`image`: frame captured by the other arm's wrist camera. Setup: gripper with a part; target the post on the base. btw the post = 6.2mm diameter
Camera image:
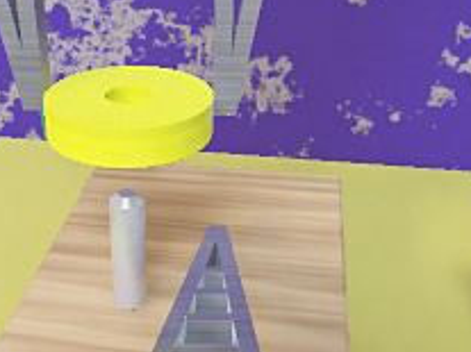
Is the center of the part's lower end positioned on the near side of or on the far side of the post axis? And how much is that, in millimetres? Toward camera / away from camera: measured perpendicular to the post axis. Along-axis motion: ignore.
Near side, 1 mm
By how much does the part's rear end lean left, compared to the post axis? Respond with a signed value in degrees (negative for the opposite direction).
+1
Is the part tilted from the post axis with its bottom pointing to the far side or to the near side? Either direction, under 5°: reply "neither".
neither
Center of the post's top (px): (126, 193)
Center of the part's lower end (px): (130, 132)
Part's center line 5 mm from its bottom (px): (129, 103)
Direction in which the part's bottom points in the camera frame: [0.01, 0.84, 0.54]
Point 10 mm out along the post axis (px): (125, 140)
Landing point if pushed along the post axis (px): (131, 196)
